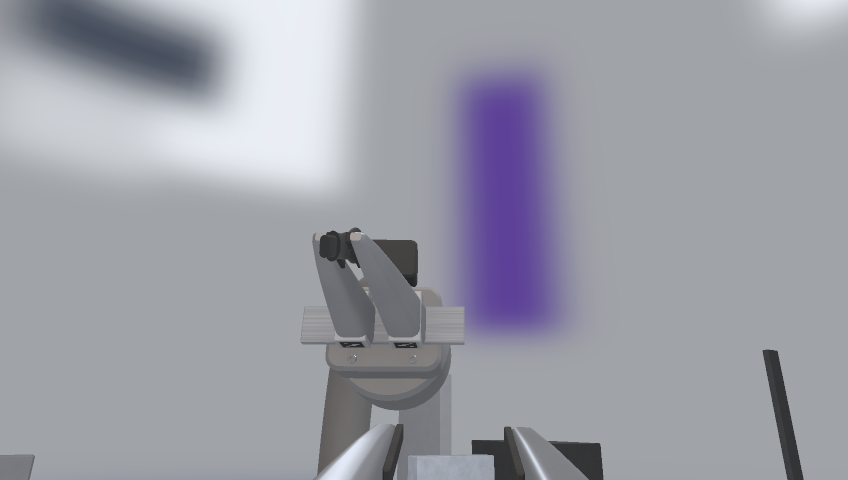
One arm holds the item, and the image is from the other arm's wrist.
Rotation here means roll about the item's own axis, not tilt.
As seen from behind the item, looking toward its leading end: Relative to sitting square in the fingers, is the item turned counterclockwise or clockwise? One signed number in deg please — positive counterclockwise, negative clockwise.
+4
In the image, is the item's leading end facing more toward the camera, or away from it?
toward
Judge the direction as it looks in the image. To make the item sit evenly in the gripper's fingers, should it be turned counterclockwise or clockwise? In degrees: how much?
4° counterclockwise
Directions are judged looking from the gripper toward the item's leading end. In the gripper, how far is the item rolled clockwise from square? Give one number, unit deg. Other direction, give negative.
-4
